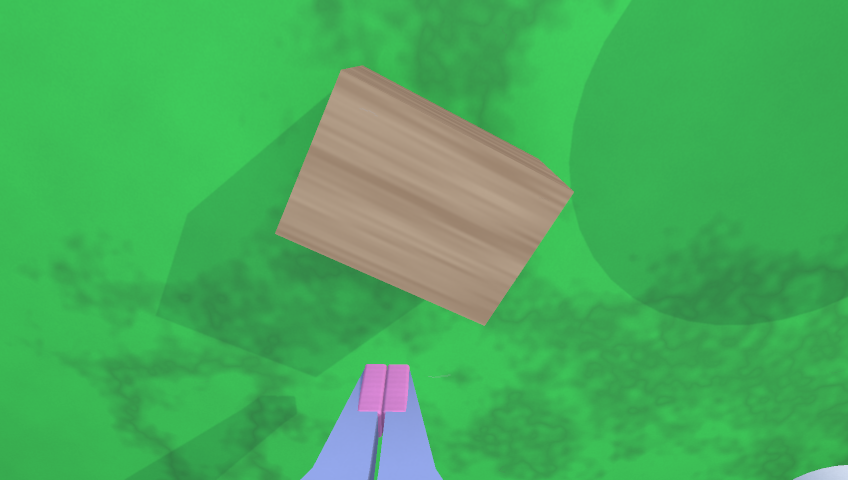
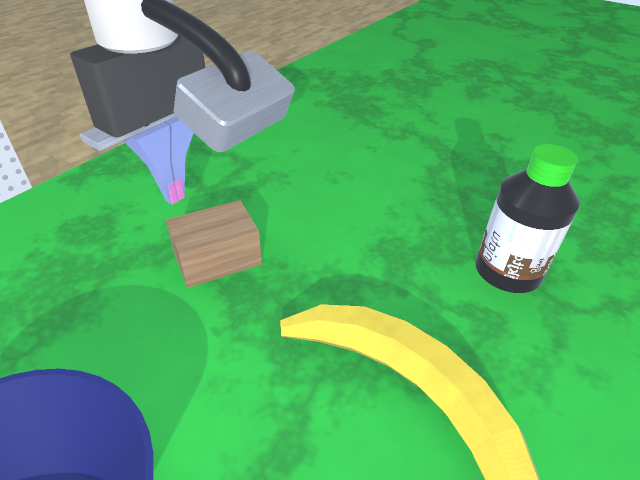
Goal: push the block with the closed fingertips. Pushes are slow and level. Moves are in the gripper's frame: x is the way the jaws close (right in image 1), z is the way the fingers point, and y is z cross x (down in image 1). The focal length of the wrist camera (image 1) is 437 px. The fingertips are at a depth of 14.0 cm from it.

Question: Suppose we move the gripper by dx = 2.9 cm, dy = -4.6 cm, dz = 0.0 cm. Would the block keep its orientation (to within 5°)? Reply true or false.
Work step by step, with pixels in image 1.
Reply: The push goes from (387, 376) to (488, 246).
In image 1, it goes mostly up.
The center of mass is at (421, 192). Projected to the push's height, it's at (421, 203).
The push's line passes right of the center of mass.
Pushing up, right of the center of mass, turns it counterclockwise.
Answer: false

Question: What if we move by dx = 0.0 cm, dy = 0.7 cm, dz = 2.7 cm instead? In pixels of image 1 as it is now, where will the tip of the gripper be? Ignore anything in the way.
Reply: (393, 342)
